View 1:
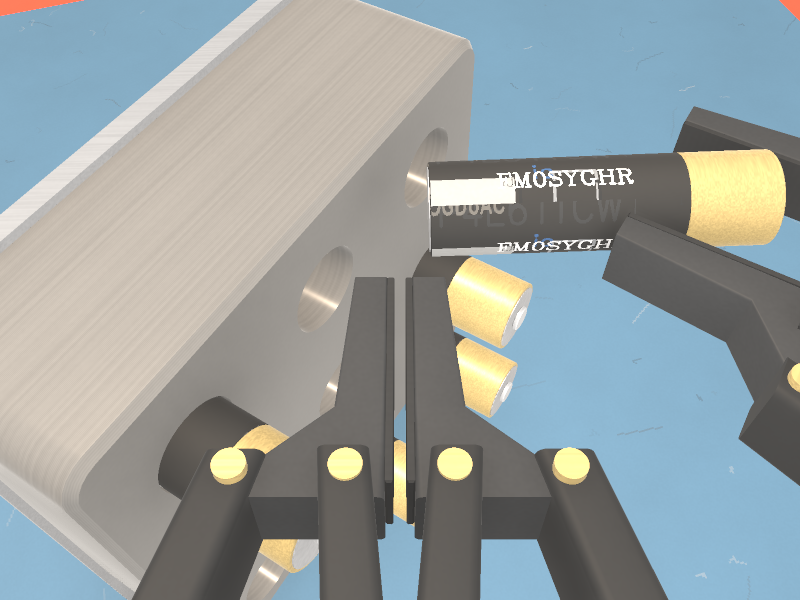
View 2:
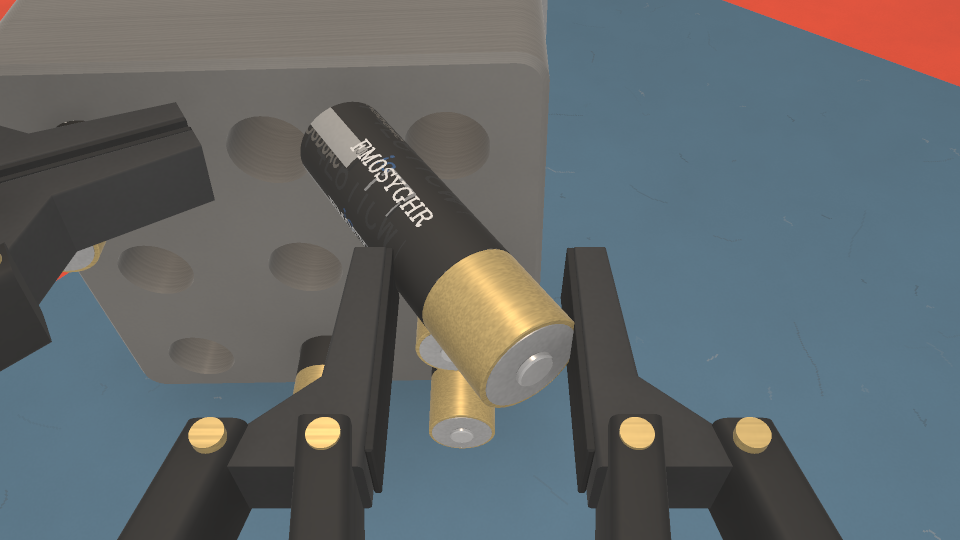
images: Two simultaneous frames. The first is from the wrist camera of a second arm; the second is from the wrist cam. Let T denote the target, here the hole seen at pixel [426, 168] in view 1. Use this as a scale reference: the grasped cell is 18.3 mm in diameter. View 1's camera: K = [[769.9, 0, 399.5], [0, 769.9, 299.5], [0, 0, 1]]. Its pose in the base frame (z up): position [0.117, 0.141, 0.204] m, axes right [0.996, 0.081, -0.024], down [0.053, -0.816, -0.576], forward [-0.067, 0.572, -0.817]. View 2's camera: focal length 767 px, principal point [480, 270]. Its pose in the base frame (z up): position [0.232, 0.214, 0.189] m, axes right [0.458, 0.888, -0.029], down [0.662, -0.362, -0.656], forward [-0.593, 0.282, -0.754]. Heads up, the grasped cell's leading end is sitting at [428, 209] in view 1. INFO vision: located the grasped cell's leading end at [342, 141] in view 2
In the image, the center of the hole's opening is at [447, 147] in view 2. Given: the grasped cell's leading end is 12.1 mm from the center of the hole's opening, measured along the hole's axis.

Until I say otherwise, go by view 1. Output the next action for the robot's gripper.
Tilt the grasped cell's tail end 25.3° toward the bottom of the picture and 21.6° to the near side, pivoting on its leading end. Move the grasped cell 7.8 mm toward the top of the picture and 21.8 mm to the far side. Then guide it straight in.
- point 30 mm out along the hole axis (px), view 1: [548, 219]
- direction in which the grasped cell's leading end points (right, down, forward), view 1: [-1.00, 0.03, 0.02]
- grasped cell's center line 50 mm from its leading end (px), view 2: [478, 302]
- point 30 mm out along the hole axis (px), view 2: [442, 246]
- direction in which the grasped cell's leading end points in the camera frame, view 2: [-0.54, -0.62, 0.57]
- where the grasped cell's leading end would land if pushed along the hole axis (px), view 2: [349, 104]
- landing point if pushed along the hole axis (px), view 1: [376, 186]
